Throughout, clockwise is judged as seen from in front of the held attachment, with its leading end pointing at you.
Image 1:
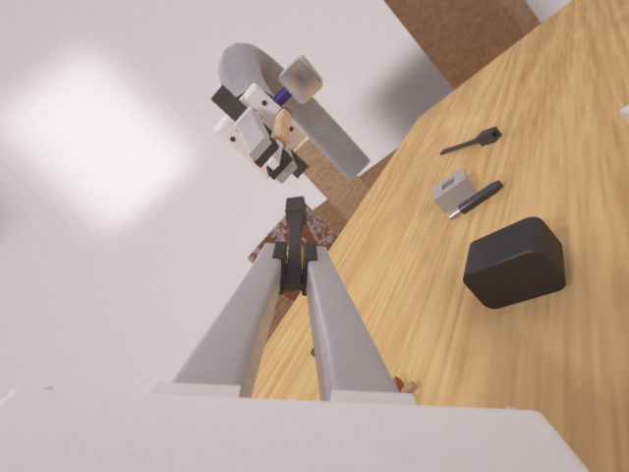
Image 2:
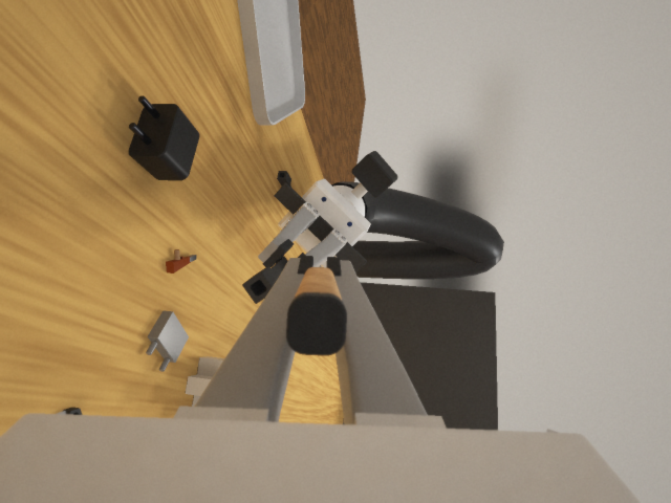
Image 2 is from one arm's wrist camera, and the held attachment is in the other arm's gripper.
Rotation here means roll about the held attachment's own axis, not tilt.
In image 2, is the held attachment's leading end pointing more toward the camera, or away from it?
Toward
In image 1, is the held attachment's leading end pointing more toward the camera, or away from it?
Away
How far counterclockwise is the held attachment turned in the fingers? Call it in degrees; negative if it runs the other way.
-12
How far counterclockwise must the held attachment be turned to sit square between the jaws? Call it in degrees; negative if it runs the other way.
12
